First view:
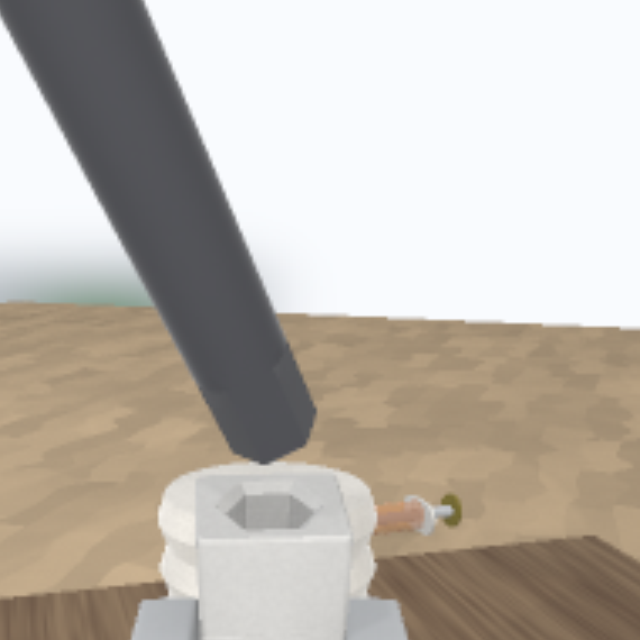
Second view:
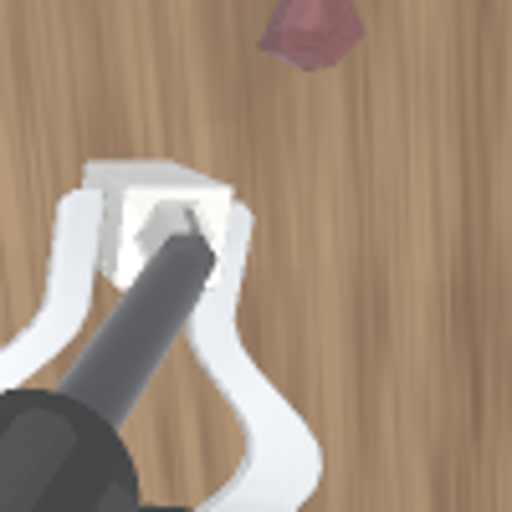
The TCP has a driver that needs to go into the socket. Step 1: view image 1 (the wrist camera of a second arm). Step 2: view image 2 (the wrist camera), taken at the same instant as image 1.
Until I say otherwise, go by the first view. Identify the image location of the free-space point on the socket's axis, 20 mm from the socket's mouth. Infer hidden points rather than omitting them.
[272, 323]

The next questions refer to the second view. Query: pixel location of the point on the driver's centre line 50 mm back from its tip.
[99, 392]

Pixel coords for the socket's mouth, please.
[174, 238]

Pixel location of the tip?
[186, 260]

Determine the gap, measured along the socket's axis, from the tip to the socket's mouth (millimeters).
8.9 mm

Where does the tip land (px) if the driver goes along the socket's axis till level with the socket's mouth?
[174, 252]

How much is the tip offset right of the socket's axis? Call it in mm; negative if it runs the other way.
+0.4

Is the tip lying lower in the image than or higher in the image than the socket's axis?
Lower

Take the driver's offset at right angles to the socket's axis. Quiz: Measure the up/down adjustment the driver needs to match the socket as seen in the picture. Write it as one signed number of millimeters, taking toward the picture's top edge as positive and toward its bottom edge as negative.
+2.0 mm

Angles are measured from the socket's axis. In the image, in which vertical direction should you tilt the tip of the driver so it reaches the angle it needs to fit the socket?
Down

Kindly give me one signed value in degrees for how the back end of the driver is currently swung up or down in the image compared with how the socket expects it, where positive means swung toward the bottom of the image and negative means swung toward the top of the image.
+11°

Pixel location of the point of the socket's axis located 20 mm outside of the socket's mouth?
[202, 257]

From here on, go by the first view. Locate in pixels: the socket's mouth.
[270, 503]

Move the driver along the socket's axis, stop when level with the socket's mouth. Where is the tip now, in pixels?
[275, 512]

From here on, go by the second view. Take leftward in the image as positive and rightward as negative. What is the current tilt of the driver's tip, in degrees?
-23°

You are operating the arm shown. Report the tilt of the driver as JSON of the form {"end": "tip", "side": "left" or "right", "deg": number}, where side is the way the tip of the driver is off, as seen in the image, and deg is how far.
{"end": "tip", "side": "right", "deg": 23}

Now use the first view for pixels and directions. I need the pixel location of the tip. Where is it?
[276, 436]

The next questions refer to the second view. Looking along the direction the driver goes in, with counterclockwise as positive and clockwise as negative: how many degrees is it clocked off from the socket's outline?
8°

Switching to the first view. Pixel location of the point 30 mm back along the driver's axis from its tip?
[141, 152]

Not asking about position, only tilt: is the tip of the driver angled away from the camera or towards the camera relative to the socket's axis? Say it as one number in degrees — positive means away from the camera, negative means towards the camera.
+14
